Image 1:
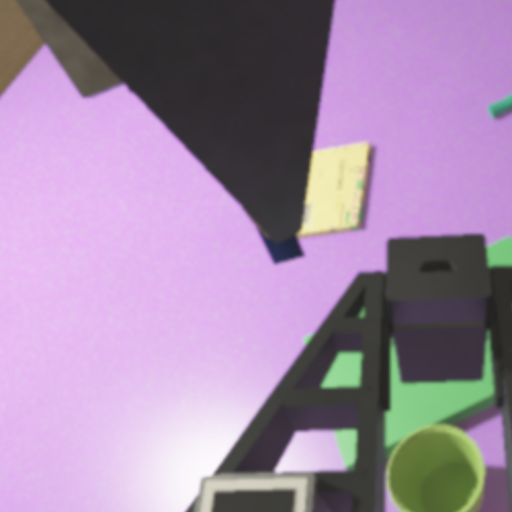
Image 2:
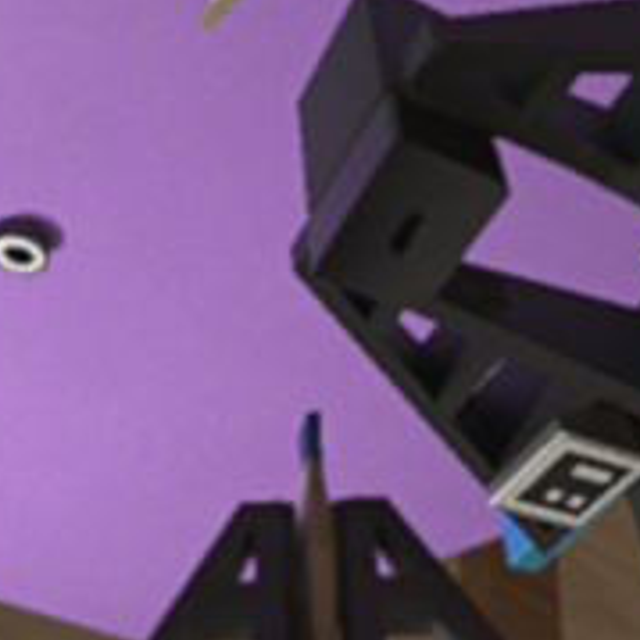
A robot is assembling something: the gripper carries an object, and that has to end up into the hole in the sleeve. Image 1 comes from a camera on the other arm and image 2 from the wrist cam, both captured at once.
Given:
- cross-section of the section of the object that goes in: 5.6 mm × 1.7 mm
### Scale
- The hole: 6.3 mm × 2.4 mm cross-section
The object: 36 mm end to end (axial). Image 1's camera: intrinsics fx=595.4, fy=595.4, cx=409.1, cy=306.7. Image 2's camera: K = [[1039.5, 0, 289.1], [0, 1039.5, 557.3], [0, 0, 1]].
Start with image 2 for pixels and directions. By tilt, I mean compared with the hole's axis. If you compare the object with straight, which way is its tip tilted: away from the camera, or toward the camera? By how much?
Toward the camera, 2 degrees

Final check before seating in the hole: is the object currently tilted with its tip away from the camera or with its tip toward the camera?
It is tilted with its tip 2° toward the camera.

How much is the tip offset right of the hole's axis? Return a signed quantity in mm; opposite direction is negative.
-14

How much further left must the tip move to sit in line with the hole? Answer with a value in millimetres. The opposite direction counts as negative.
-14

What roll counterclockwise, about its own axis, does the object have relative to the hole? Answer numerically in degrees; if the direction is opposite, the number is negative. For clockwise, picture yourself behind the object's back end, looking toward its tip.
14

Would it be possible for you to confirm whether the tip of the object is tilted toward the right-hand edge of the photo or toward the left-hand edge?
It is tilted toward the right-hand edge.

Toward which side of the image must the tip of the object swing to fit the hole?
Left

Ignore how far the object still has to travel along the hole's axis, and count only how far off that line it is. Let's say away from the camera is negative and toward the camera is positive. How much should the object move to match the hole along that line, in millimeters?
+21 mm

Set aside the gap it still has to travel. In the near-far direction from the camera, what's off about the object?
It's too far from the camera.
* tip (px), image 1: [289, 257]
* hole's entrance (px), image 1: [437, 266]
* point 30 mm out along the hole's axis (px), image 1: [431, 130]
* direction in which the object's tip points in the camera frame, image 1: [0.11, 0.55, 0.83]
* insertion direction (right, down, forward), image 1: [0.06, 0.55, 0.83]
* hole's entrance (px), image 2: [408, 233]
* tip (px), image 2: [308, 423]
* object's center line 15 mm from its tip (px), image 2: [313, 526]
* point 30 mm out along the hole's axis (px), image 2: [446, 450]
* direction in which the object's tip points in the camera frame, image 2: [-0.03, -0.84, 0.54]
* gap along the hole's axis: 5 mm
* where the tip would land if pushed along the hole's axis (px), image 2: [306, 390]
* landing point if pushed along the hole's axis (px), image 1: [296, 276]
